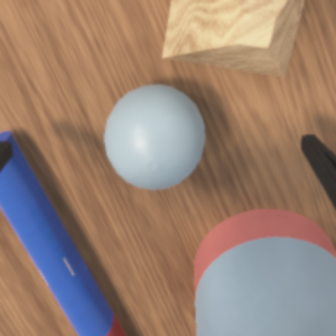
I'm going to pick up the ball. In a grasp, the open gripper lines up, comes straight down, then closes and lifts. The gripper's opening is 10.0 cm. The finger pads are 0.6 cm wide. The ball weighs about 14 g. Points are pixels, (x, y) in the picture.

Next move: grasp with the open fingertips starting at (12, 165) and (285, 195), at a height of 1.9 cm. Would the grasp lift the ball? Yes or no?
No
